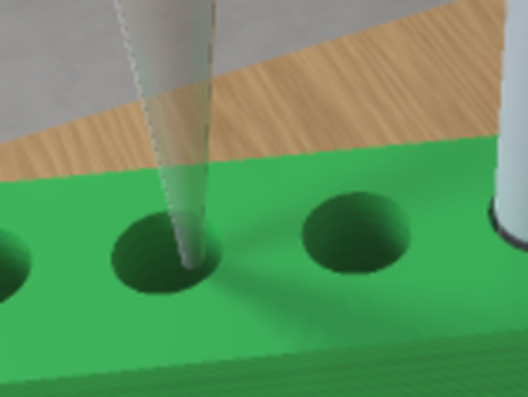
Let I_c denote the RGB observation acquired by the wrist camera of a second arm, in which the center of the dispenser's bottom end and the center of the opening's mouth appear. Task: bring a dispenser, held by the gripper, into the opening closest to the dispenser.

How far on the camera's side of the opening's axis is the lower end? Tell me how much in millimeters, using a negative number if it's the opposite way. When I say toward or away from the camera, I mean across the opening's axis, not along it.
3
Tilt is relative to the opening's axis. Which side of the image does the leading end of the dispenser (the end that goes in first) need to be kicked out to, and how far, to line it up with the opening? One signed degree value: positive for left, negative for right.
-5°
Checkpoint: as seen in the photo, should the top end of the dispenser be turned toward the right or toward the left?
left
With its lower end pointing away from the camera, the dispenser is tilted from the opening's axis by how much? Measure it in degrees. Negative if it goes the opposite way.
3
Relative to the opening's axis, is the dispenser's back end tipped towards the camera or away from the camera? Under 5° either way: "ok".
ok
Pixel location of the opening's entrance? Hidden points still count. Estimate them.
(167, 250)
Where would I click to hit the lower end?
(192, 261)
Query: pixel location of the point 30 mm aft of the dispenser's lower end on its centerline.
(174, 75)
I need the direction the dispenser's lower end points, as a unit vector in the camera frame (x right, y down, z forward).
[-0.06, 0.67, 0.74]
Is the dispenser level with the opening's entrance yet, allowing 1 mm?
yes
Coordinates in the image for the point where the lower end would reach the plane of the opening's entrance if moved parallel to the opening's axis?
(193, 263)
